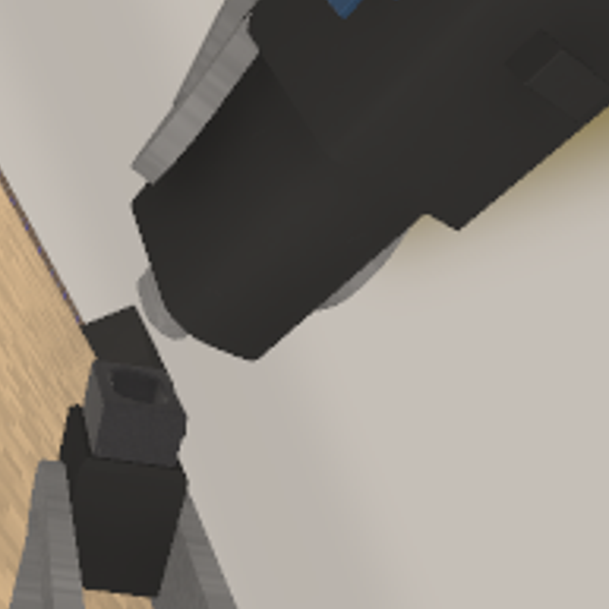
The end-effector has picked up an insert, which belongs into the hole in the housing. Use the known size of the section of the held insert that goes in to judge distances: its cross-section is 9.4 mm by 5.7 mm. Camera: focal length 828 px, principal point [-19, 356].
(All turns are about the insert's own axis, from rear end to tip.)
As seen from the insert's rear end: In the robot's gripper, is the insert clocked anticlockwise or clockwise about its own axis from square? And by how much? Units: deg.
anticlockwise, 28.4°
